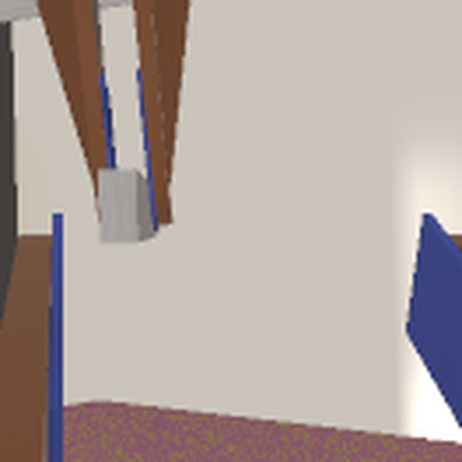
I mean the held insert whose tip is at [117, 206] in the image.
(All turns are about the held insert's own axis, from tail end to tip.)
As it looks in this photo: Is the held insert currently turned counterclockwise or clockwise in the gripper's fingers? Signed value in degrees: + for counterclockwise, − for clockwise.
-5
